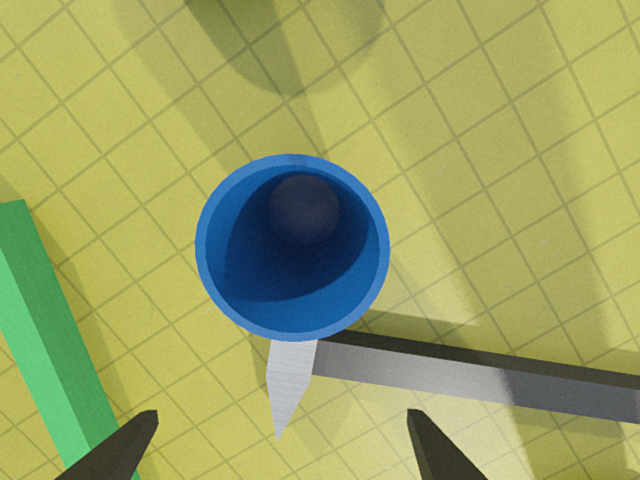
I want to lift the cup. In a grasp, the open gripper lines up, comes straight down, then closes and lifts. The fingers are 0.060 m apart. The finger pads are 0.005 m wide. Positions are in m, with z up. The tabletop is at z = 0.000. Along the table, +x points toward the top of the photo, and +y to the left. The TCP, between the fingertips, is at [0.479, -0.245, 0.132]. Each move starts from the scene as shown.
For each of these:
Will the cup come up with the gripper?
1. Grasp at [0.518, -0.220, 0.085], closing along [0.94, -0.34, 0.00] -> No
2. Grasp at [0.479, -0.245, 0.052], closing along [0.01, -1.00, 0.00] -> No
